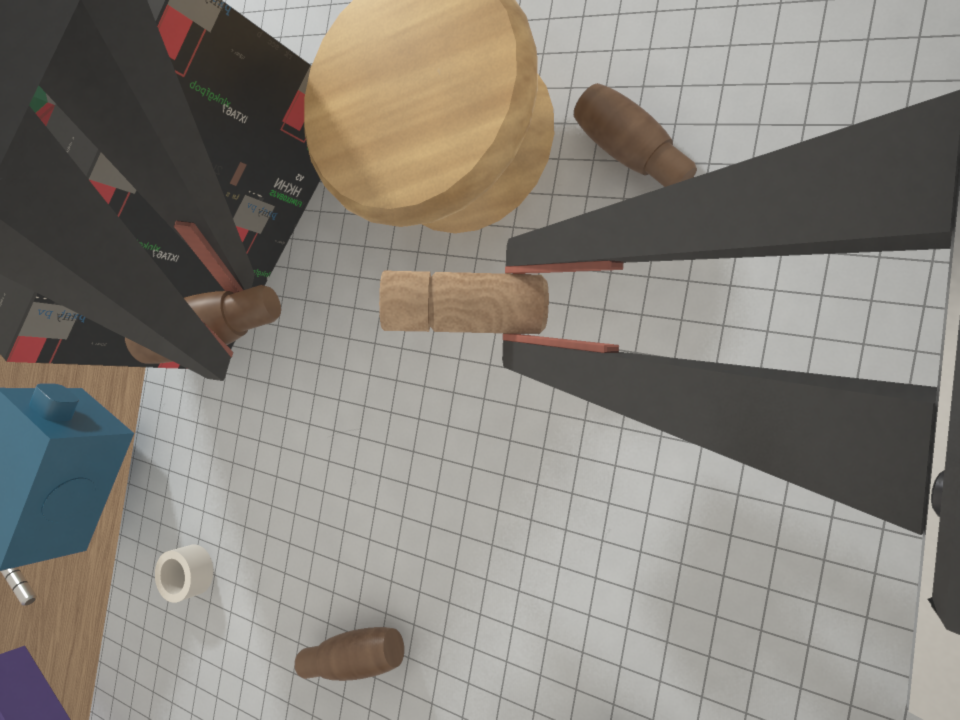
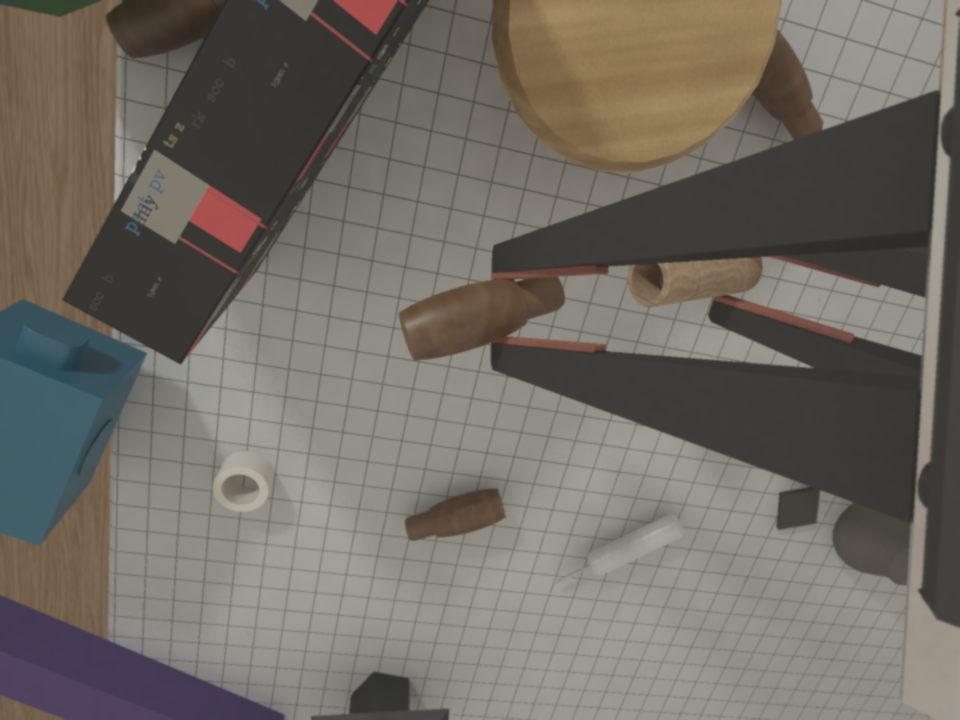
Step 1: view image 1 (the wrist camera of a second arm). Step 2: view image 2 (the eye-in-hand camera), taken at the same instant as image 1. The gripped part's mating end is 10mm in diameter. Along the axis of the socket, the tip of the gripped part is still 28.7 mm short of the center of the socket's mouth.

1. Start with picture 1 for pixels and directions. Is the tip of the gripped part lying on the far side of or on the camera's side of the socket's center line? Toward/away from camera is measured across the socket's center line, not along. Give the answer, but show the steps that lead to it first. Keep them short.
Picture 1: tip at (272, 302), socket at (382, 300)
Picture 2: tip at (557, 289), socket at (647, 279)
Let g be the gap along the axis, d the offset away from picture 1's camera, and s the offset downward in picture 1
s ≈ 1.1 mm
In picture 1 it looks 28.1 mm out along the axis: 0.99 g - 0.12 d = 28.1
In picture 2 it looks 21.7 mm out along the axis: 0.68 g + 0.64 d + 0.35 s = 21.7
Solving: g = 28.7 mm, d = 2.8 mm
=> Far side

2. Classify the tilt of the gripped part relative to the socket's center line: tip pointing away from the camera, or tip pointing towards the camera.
Towards
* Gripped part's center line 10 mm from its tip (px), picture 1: (238, 312)
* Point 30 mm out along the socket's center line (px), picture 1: (263, 297)
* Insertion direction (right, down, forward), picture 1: [1.00, 0.02, 0.03]
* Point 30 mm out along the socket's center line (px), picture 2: (561, 290)
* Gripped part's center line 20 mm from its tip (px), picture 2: (483, 312)
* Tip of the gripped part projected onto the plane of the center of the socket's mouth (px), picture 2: (638, 279)
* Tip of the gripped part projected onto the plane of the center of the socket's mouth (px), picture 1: (384, 304)
